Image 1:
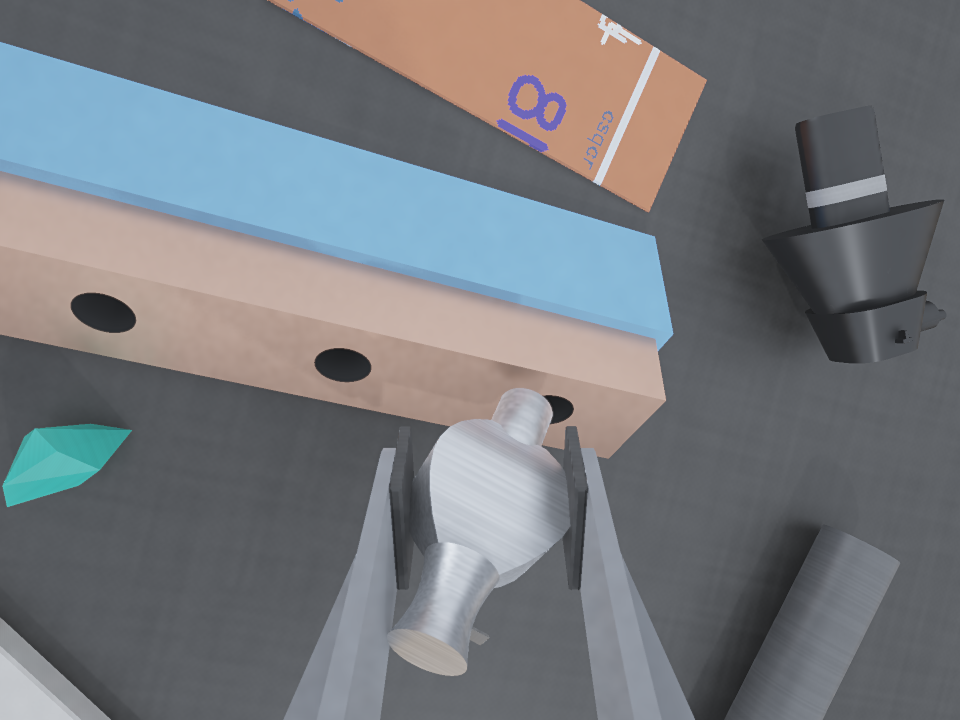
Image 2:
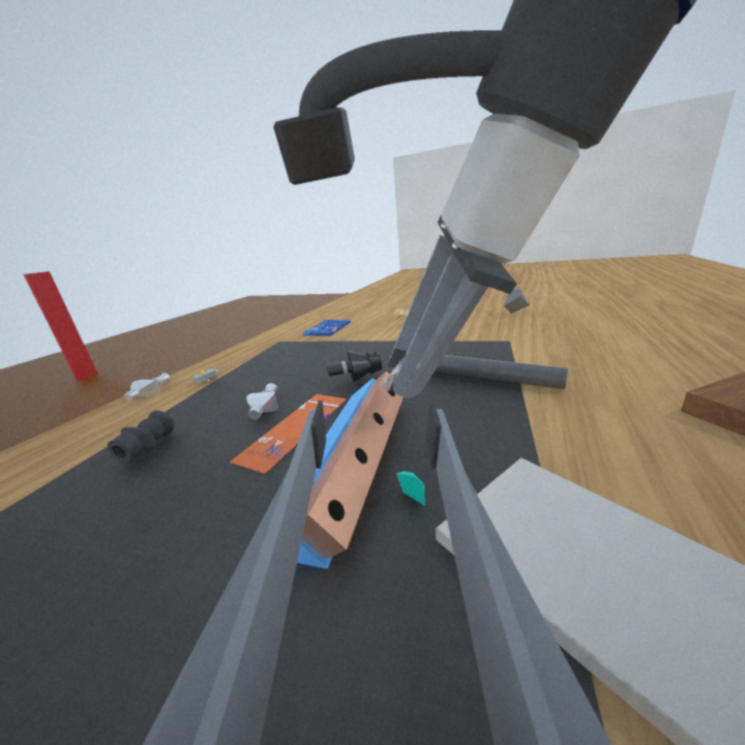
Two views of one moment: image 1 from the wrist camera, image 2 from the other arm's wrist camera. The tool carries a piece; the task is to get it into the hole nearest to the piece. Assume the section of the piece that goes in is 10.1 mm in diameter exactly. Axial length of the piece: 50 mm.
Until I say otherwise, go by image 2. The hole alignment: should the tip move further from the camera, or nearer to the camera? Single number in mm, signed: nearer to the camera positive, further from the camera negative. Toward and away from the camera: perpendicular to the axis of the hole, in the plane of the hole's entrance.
-9.6

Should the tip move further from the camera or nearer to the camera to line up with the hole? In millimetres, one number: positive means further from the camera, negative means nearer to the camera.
9.6

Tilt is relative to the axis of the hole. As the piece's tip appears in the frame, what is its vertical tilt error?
Tip tilted up

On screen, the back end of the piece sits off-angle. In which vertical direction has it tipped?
Down

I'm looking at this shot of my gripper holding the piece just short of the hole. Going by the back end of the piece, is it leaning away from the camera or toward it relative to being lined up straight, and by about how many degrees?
Toward the camera, 20°

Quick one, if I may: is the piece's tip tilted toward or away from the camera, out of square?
Away
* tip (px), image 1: (526,406)
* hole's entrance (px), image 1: (547,410)
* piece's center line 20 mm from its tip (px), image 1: (492,490)
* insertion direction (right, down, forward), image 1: [0.00, -0.79, 0.61]
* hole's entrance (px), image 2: (390,391)
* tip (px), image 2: (387,384)
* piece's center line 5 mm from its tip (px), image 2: (390,382)
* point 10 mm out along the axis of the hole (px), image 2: (399,384)
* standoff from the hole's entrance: 6.0 mm
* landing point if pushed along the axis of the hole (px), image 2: (381,389)
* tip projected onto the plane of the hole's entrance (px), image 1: (525,380)
